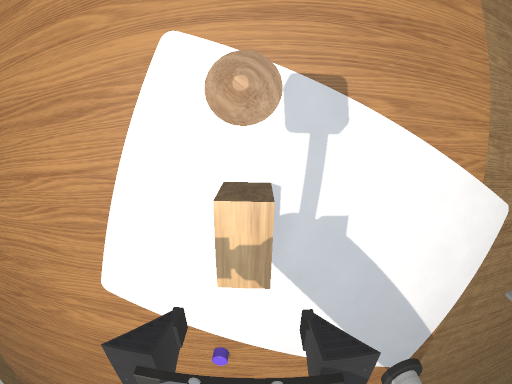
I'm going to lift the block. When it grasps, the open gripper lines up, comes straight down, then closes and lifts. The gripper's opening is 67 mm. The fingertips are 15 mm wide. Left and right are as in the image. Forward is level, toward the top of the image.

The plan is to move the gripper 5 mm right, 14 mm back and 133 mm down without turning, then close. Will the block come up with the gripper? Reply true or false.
false

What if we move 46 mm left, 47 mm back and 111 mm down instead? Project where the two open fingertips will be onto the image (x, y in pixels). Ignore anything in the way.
(175, 275) and (237, 278)

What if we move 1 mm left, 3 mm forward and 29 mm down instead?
(194, 286) and (294, 287)
